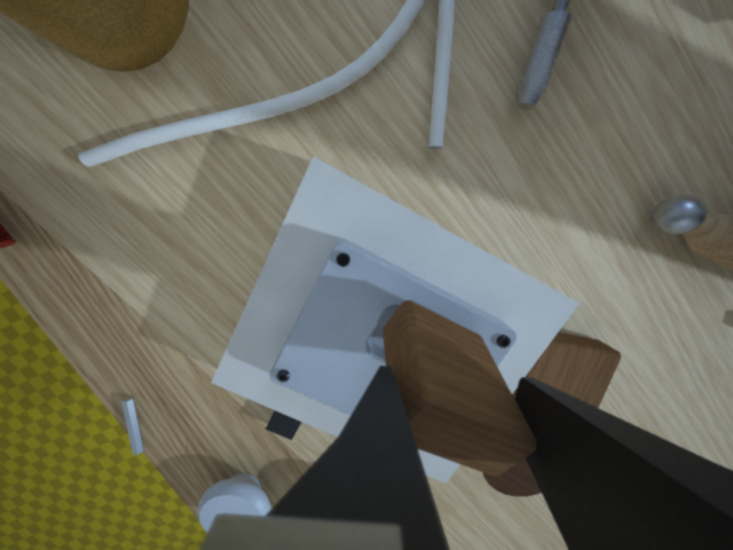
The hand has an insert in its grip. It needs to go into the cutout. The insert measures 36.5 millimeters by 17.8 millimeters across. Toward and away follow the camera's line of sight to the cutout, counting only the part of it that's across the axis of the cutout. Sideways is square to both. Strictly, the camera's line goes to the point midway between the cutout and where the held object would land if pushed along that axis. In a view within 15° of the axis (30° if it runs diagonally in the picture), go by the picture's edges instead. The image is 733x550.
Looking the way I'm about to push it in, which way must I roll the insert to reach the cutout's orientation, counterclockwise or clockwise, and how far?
Counterclockwise, 2.3°.

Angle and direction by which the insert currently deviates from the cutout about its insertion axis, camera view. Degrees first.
2.3° clockwise

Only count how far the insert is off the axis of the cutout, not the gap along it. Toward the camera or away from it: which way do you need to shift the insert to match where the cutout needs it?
Away

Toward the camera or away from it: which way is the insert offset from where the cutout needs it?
Toward

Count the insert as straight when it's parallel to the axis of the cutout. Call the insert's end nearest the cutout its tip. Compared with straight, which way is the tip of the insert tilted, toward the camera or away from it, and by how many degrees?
Toward the camera, 13.1°

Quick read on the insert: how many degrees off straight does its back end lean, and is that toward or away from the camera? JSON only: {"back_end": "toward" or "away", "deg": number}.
{"back_end": "away", "deg": 13.1}

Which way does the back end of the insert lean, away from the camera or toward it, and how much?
Away from the camera, 13.1 degrees.

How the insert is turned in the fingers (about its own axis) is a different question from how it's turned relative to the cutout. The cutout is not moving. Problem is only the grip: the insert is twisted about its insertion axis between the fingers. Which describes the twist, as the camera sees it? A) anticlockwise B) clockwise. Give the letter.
B

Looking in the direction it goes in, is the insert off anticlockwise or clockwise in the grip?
clockwise

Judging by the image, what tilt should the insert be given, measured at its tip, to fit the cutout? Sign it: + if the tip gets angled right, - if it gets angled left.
-6.3°

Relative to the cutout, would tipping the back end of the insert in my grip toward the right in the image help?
Yes

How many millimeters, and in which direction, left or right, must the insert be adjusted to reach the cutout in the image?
6 mm, left

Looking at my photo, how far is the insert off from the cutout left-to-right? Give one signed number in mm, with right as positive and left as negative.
+6 mm
